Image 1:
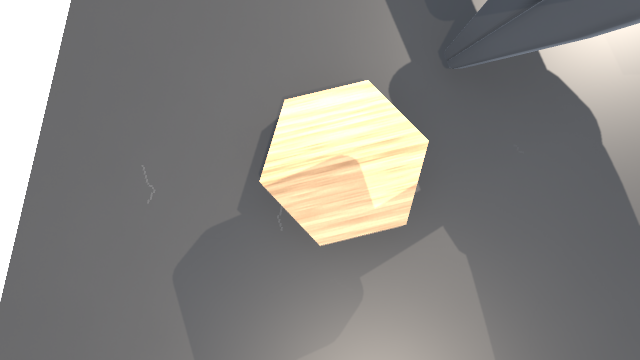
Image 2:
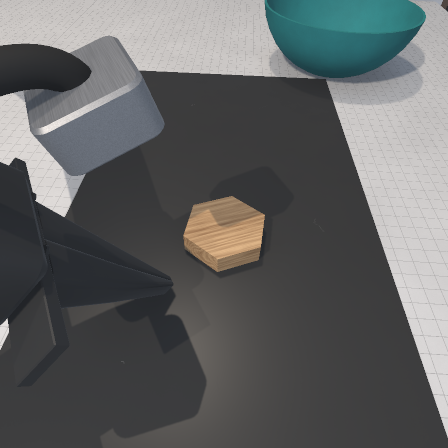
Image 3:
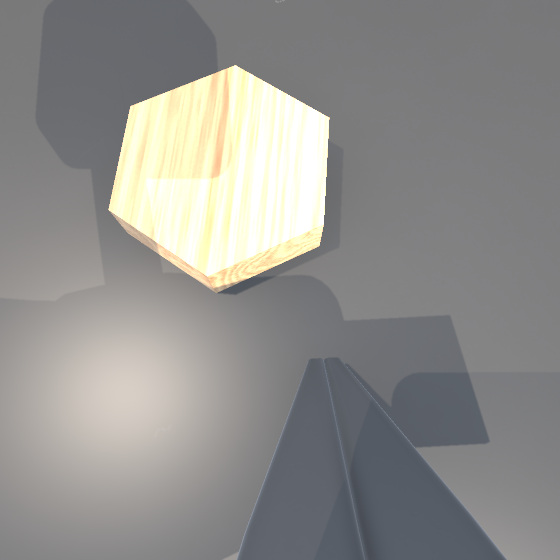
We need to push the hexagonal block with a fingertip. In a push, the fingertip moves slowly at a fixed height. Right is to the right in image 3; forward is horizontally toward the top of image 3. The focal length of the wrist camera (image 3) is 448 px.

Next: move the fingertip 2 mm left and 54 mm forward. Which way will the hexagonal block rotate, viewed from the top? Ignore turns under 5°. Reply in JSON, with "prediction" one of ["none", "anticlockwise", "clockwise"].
{"prediction": "anticlockwise"}

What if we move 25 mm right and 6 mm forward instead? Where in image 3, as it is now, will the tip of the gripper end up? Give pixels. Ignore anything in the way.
(424, 347)

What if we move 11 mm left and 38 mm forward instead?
(277, 226)
